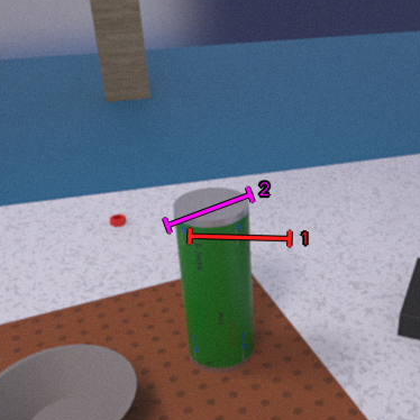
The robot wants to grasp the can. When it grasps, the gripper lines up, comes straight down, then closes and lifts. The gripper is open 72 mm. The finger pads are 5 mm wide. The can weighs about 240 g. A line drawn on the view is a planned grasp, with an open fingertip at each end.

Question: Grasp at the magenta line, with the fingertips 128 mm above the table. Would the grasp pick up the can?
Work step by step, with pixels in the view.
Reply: Open fingertips: (167, 225) and (250, 194)
Way in: clear.
The fingers overlap it by 6 mm from their tips.
Width at the pads: 52 mm
Once gripped, the pads press on it head-on.
Weight: about 240 g
Center of mass: (217, 282), 2 mm horizontally from the middle of where it's gripped
The pads can hold that.
Answer: Yes.
